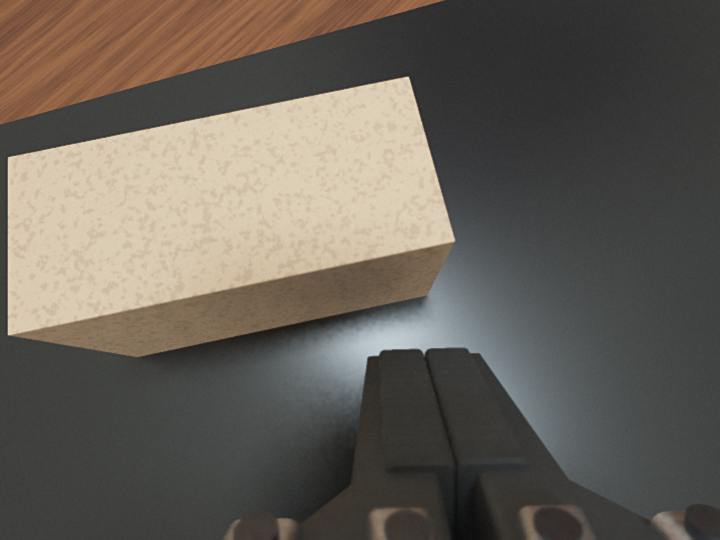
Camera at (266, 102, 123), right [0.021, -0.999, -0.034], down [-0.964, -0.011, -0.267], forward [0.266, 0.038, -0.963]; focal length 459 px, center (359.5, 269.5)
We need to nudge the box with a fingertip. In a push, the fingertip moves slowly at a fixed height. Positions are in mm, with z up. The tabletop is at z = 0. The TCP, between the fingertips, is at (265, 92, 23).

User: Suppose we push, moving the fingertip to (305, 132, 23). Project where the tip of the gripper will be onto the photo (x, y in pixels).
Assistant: (249, 224)

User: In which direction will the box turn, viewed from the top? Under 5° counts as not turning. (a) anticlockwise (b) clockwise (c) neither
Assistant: a

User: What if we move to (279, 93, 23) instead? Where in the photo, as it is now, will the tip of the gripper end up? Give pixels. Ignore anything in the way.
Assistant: (417, 337)
